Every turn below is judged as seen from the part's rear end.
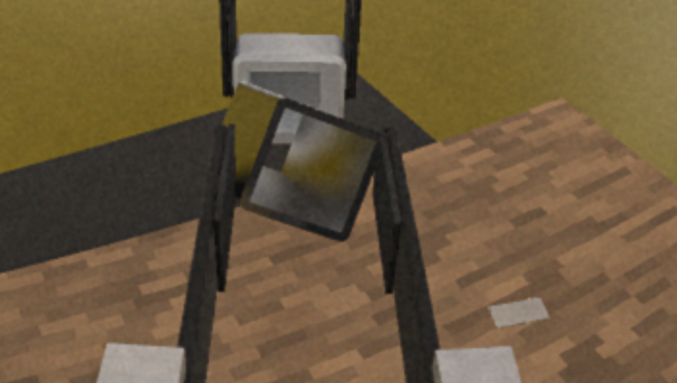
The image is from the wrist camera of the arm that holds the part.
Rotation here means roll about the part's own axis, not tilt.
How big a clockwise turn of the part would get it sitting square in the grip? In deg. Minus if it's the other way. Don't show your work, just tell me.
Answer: -20.1
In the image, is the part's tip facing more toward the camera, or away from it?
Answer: away
